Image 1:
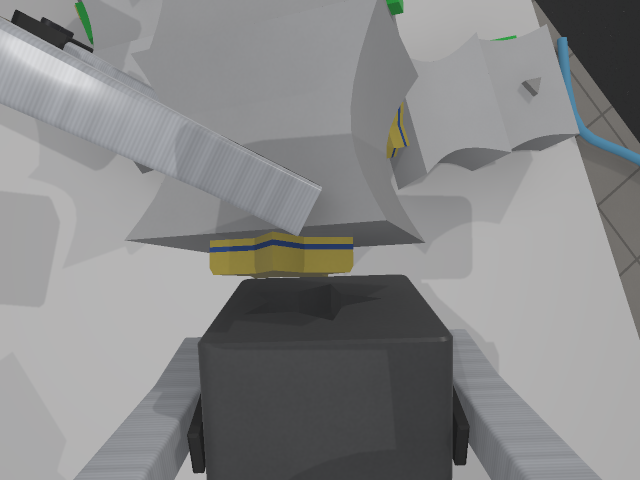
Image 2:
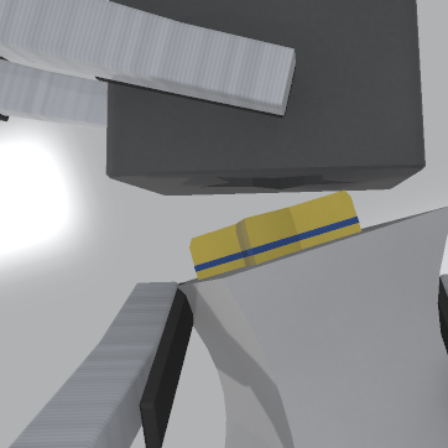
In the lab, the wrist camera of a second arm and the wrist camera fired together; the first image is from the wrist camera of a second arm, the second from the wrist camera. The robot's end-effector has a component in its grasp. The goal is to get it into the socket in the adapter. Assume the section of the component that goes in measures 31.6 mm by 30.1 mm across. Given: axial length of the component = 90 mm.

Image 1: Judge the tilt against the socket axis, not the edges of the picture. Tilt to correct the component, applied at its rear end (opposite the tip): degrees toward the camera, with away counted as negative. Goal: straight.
15°
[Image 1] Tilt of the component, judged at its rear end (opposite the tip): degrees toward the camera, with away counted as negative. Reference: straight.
-15°
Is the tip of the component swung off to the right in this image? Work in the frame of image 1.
No.
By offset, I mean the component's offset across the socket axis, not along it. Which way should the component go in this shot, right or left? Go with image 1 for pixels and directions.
It should go right.
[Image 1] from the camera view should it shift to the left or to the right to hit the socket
to the right
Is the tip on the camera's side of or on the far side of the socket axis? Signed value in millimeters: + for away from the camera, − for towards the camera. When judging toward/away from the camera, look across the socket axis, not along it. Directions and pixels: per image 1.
-0.1
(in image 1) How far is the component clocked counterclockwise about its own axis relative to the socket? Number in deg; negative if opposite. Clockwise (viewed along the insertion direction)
-21
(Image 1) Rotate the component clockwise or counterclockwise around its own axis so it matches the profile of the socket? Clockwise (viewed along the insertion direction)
Counterclockwise
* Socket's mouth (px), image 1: (308, 300)
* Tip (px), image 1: (284, 274)
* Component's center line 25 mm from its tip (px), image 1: (283, 167)
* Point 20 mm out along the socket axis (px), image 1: (305, 213)
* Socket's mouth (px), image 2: (276, 182)
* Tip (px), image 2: (273, 213)
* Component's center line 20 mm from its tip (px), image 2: (304, 319)
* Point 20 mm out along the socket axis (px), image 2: (279, 286)
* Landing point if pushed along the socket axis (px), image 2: (273, 180)
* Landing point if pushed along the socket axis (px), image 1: (285, 301)
